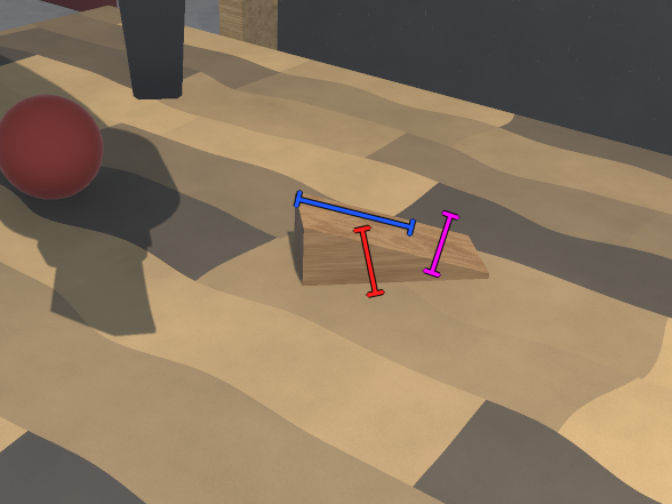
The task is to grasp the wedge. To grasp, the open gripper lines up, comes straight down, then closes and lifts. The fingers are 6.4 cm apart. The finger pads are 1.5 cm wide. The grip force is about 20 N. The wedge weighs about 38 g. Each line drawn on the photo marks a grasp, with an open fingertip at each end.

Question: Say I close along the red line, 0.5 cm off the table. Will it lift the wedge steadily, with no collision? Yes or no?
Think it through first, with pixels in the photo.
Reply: Open fingertips: (362, 229) and (375, 293)
Way in: clear.
The fingers overlap it by 1.9 cm from their tips.
Width at the pads: 3.9 cm
Once gripped, the pads press on it head-on.
Weight: about 38 g
Center of mass: (365, 244), 0.1 cm horizontally from the middle of where it's gripped
The pads can hold that.
Answer: Yes
